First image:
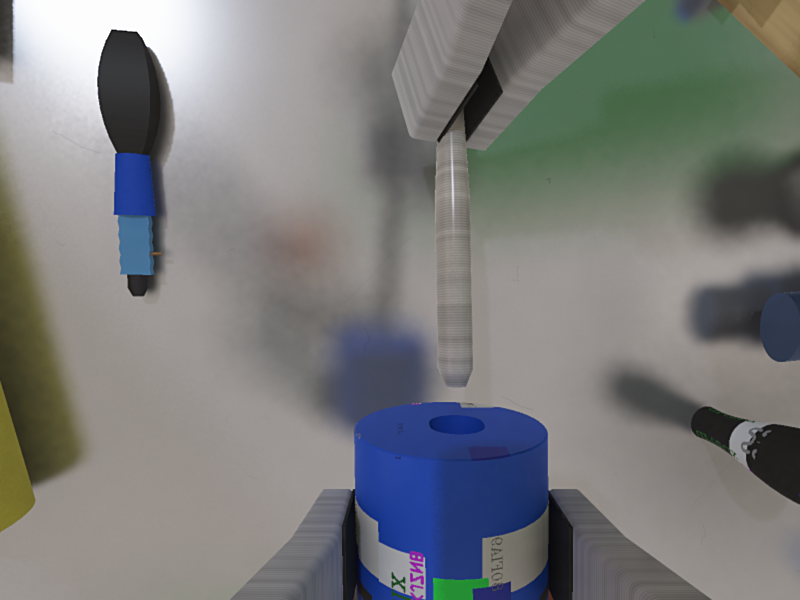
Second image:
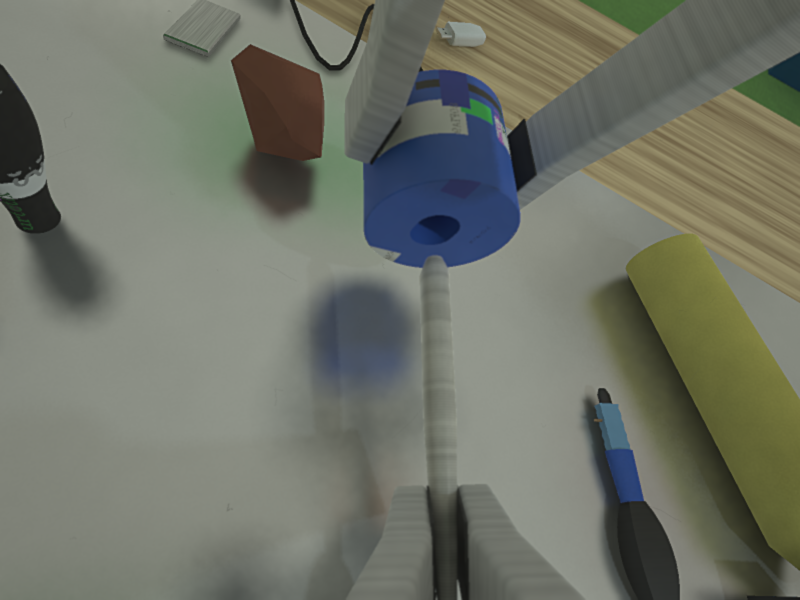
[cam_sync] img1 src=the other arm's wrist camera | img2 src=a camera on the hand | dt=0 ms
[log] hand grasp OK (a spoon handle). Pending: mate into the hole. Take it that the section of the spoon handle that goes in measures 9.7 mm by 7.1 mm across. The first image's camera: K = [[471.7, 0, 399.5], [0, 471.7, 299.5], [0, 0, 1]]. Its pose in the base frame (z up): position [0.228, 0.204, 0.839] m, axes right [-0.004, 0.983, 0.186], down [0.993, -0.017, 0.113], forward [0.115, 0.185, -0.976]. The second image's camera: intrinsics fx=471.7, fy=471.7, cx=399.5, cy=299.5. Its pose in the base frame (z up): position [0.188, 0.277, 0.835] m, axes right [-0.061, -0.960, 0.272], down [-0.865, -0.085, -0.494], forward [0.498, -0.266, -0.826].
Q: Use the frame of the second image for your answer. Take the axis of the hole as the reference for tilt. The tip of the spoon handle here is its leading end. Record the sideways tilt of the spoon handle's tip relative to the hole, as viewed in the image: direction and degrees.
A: Right, 2°
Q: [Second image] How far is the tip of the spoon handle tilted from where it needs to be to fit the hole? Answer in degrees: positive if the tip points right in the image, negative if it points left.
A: +2°
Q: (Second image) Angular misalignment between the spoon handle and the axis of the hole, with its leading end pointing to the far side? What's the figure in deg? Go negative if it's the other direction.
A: -3
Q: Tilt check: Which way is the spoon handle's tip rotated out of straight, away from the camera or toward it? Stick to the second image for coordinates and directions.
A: The tip is rotated 3° toward the camera.
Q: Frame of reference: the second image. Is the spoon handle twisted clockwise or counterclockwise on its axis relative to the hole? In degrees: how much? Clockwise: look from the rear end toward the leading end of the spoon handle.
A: 17 degrees counterclockwise
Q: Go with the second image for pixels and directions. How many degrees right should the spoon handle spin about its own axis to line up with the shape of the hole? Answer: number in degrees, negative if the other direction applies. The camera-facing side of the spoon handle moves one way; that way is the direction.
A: +17
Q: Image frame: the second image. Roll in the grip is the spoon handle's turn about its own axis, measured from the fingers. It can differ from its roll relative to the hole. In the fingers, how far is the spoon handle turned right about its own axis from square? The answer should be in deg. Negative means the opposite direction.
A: +12
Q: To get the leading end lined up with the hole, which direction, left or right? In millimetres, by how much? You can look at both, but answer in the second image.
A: 1.0 mm right
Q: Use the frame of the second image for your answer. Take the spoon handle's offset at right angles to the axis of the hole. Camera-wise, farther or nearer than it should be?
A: Farther
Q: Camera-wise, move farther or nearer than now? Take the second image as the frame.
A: Nearer
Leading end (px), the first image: (455, 385)
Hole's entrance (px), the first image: (456, 424)
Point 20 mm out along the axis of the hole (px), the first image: (455, 335)
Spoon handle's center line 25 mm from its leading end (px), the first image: (453, 276)
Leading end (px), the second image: (433, 260)
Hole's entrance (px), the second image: (434, 230)
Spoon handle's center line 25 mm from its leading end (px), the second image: (437, 350)
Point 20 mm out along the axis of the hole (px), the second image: (440, 296)
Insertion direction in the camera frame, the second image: [-0.04, -0.90, 0.42]
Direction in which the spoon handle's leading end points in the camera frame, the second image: [-0.01, -0.93, 0.37]
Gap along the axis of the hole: 8.4 mm
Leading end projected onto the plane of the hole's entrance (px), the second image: (431, 233)
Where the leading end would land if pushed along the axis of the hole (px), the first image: (455, 421)
